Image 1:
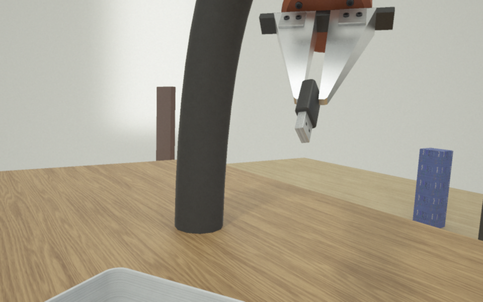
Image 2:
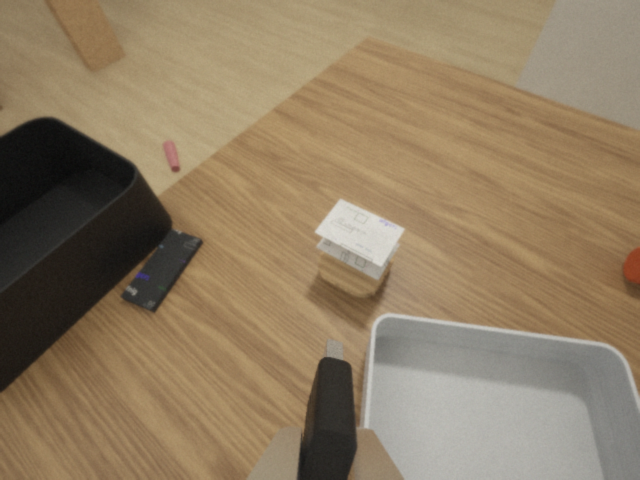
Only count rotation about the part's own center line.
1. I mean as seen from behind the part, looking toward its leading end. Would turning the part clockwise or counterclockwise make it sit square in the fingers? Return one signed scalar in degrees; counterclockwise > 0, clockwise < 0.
14

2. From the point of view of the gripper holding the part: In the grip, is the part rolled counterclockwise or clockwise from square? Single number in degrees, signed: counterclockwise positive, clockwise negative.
-14

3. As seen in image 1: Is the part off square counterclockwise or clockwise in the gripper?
Counterclockwise
